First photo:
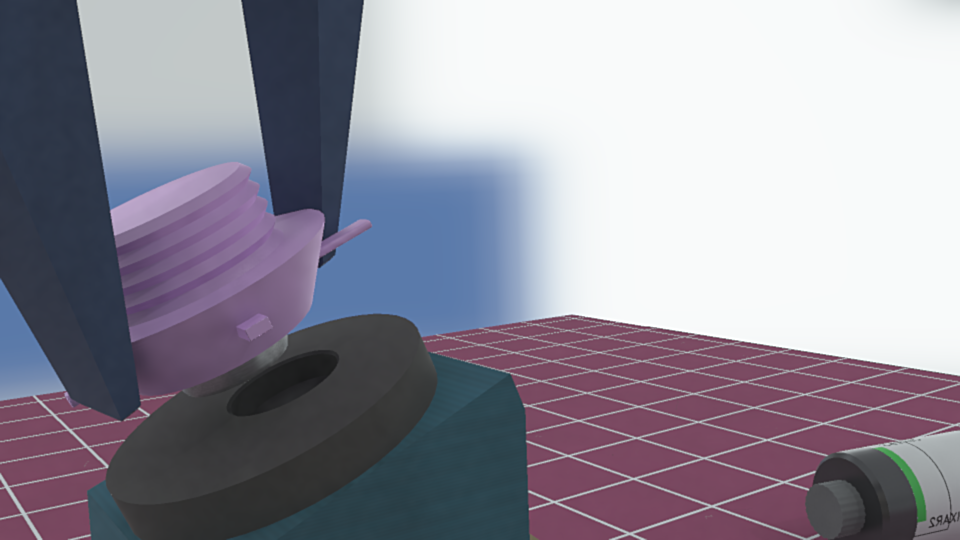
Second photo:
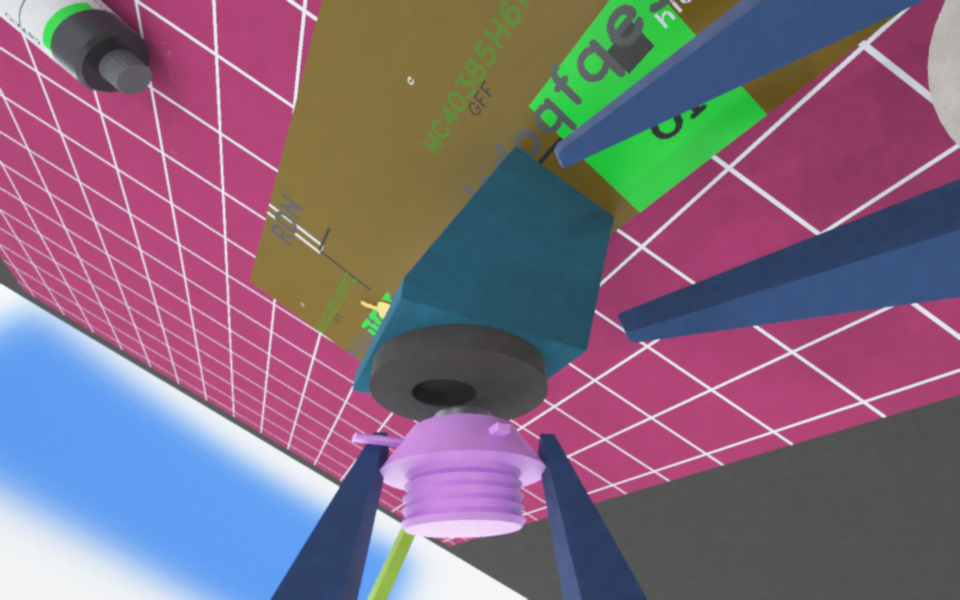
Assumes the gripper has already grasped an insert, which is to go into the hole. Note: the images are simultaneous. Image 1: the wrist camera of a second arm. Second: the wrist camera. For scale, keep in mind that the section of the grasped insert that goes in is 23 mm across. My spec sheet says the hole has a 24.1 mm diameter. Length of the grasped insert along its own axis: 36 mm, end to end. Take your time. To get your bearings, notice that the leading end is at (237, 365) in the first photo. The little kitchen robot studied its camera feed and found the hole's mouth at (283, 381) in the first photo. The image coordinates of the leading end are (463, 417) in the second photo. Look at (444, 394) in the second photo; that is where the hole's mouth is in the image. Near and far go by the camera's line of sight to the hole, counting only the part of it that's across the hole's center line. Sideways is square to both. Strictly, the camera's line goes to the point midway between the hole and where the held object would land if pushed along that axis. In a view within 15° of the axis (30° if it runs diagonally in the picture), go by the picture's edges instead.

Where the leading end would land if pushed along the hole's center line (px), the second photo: (463, 395)
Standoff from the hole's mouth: 9 mm
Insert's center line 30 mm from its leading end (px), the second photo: (463, 507)
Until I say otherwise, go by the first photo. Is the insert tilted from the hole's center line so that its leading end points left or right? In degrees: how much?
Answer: Right, 1°
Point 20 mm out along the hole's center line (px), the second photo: (441, 447)
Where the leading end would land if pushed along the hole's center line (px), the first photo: (256, 402)
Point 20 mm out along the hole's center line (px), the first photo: (241, 298)
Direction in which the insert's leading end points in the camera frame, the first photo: [0.37, 0.87, 0.33]
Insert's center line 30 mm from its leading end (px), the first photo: (165, 234)
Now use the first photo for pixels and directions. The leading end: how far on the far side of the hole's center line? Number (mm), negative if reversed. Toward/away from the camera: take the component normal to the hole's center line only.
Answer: -4
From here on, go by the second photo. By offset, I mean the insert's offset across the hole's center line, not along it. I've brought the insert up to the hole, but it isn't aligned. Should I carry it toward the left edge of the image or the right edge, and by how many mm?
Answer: The left edge, 8 mm
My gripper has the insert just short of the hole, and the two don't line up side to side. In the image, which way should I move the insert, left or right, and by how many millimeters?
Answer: Left, 8 mm
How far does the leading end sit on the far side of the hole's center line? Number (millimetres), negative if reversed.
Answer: 1
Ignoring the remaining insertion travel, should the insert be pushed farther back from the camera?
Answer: No.
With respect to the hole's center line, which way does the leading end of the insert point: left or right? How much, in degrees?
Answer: Left, 1°
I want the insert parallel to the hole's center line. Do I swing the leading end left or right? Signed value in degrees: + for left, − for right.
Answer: -1
